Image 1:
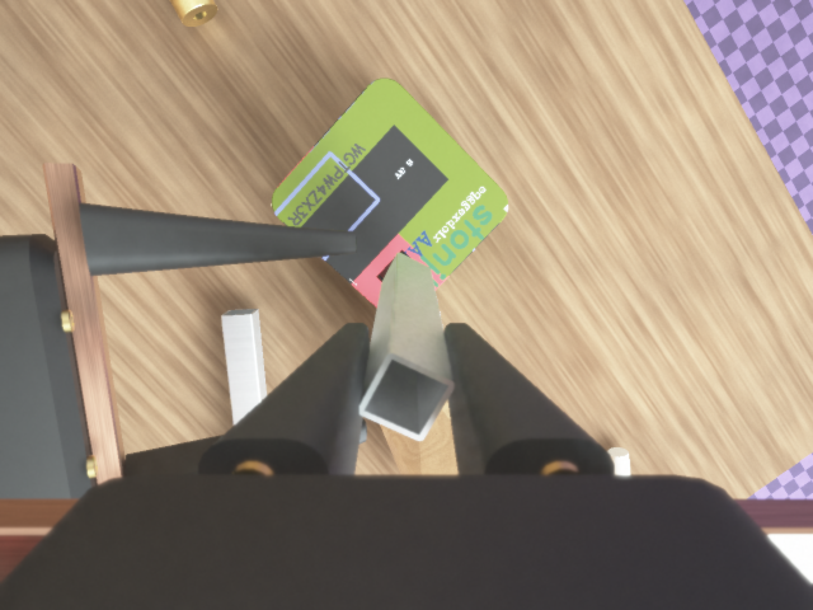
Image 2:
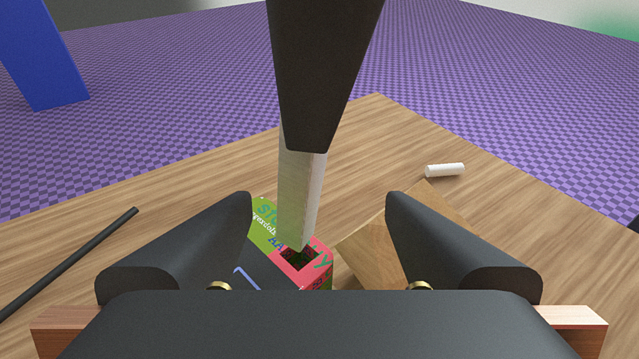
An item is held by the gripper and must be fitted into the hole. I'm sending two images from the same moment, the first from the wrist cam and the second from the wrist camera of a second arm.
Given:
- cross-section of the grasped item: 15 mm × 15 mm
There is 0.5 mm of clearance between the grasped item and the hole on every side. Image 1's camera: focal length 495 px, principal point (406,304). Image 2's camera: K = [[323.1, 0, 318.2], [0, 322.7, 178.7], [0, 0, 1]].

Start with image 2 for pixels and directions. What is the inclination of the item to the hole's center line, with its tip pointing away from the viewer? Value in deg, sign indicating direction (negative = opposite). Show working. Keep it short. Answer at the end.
If it were straight, the item would be seen about 39° from end-on
It's seen about 34° from end-on
Its tail end leans 39 - 34 = 5° toward the viewer, so its tip points away from the viewer
=> 5
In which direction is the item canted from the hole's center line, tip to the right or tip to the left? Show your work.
Tip at (294,235)
50 mm back along its center line: (302,167)
If it were straight, that would be at (289,160)
The difference has a component of 12.4 px to the right
At about 2.41 px/mm, that's 12.4 / 2.41 = 5.1 mm
Its tail end leans asin(5.1 / 50) = 6° that way, so its tip points to the left
=> left
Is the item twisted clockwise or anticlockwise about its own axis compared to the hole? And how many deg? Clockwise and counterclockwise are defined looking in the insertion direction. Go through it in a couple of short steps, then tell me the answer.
Across its tip, its midline runs from (282,229) to (307,242)
Matched to the hole, that would run from (285,226) to (304,245)
So it's rolled about 17° anticlockwise
=> anticlockwise, 17 degrees
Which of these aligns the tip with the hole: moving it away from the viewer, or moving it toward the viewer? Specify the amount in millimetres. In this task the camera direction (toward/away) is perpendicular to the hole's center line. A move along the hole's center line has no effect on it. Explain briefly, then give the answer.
Tip at (294,235), hole at (299,254)
Gap along the axis ≈ 15.4 mm
Pushed straight in, it lands at (296,253)
Its miss has a component of 0.9 px away from the viewer
Scale that way ≈ 1.5 px/mm
Offset = 0.9 / 1.5 = 0.6 mm
=> toward, 0.6 mm
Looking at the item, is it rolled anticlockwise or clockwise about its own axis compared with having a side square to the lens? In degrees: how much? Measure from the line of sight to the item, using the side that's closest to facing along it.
clockwise, 27 degrees
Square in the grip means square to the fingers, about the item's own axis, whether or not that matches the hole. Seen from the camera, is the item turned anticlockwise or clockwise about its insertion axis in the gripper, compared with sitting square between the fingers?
Clockwise
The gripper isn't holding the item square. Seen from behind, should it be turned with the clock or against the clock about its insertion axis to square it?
It should be turned against the clock.
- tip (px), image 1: (406,276)
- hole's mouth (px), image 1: (402,276)
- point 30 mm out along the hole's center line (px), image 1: (408,286)
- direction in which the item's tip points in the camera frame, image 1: [0.00, -0.30, 0.95]
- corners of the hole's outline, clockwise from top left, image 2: (278,253), (300,237), (319,254), (298,271)
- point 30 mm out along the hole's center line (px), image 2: (296,217)
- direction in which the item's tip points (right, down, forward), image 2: [-0.11, 0.69, 0.71]
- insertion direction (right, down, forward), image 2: [0.00, 0.75, 0.66]
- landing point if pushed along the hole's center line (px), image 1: (403,272)
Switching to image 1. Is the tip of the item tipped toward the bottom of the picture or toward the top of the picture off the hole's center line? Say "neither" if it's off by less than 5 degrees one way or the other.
up
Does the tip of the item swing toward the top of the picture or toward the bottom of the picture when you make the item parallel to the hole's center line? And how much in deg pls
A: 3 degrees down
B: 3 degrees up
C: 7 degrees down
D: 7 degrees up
C
